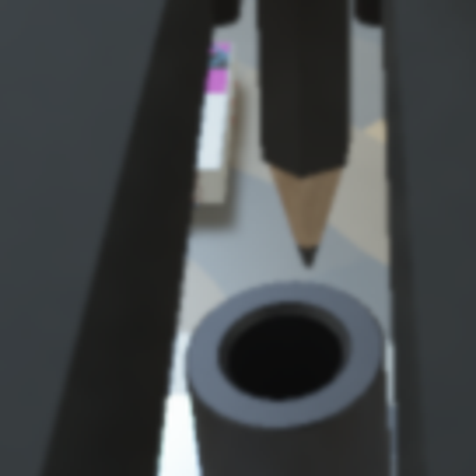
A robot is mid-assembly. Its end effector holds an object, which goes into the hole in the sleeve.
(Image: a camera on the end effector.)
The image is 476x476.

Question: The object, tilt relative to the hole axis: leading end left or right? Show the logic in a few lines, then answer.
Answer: Leading end at x=308, y=265
20 mm back along its center line: x=306, y=95
If it were straight, that would be at x=293, y=96
The difference has a component of 12.3 px right
At about 10.87 px/mm, that's 12.3 / 10.87 = 1.1 mm
Its rear end leans asin(1.1 / 20) = 3° that way, so its leading end points left
=> Left
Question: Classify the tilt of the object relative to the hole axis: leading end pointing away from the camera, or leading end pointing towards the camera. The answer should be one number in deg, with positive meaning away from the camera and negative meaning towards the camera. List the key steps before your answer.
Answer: Leading end at x=308, y=265
20 mm back along its center line: x=306, y=95
If it were straight, that would be at x=293, y=96
The difference has a component of 0.1 px towards the camera
At about 6.37 px/mm, that's 0.1 / 6.37 = 0.0 mm
Its rear end leans asin(0.0 / 20) = 0° that way
=> 0
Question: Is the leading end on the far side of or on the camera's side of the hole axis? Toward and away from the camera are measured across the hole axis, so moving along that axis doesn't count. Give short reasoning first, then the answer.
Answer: Leading end at x=308, y=265, hole at x=284, y=349
Gap along the axis ≈ 11.7 mm
Pushed straight in, it lands at x=316, y=355
Its miss has a component of 9.2 px towards the camera
Scale that way ≈ 7.31 px/mm
Offset = 9.2 / 7.31 = 1.3 mm
=> Camera's side
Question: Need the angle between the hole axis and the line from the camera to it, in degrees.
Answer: 46°
